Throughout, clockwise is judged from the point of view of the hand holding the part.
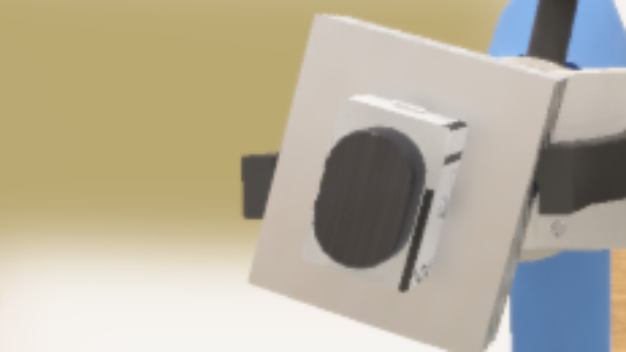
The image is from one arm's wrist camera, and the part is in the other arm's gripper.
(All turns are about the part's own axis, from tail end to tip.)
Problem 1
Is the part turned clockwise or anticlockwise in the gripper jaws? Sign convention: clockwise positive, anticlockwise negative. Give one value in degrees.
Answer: -18
